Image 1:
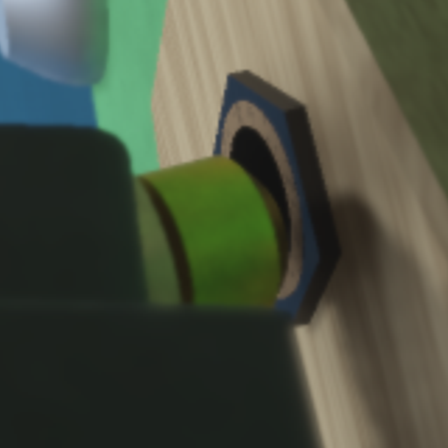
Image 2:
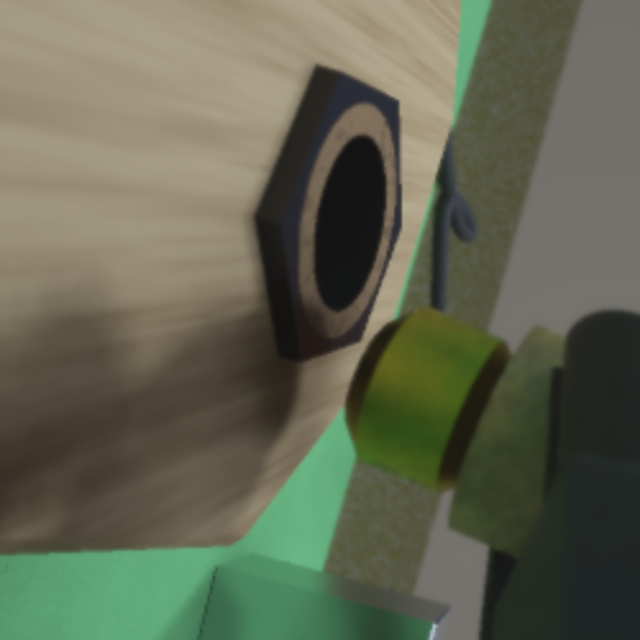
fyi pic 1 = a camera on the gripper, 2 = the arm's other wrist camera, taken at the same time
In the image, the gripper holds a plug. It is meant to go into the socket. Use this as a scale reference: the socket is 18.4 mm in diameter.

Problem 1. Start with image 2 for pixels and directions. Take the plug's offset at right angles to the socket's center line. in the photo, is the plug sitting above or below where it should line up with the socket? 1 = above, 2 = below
2
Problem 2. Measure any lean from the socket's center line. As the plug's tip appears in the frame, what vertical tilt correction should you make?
Tip tilted down
